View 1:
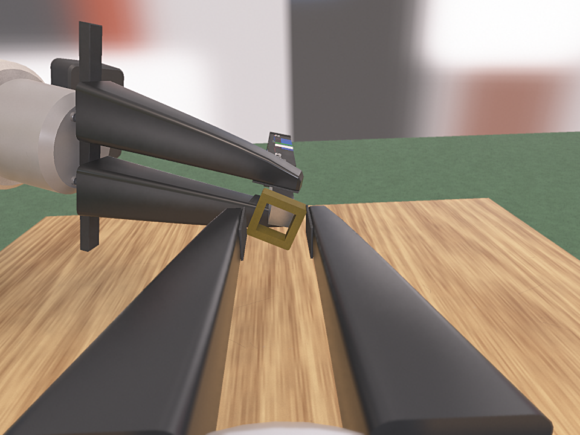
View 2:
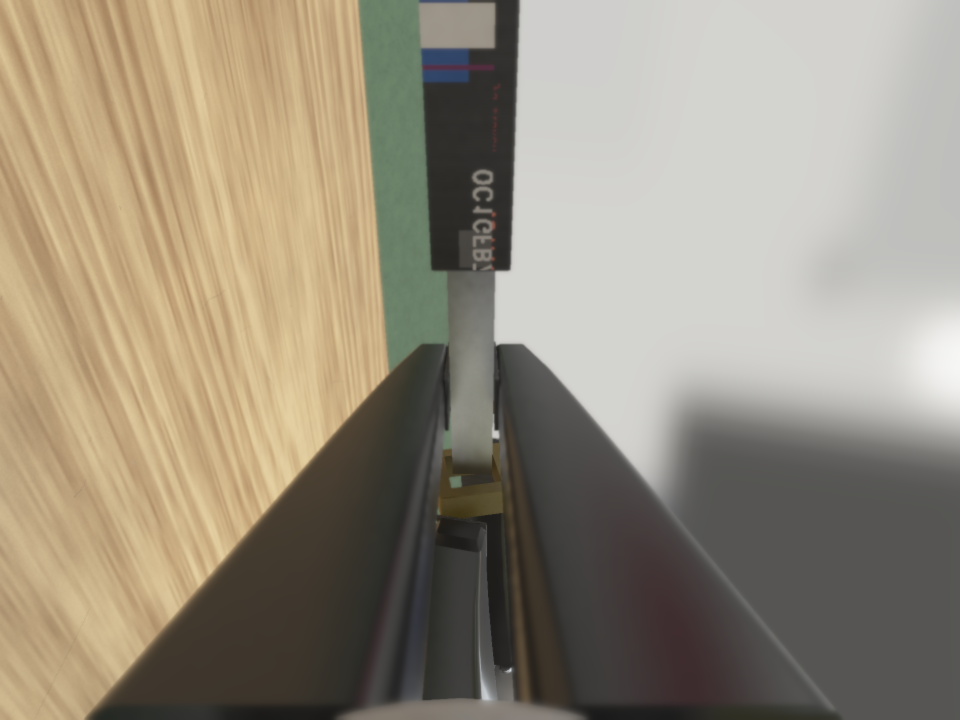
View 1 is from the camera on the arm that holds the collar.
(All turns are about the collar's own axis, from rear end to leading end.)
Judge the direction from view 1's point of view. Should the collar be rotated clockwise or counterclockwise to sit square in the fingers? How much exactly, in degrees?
23° counterclockwise

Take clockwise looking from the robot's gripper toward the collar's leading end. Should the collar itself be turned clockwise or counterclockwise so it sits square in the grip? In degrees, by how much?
23° counterclockwise
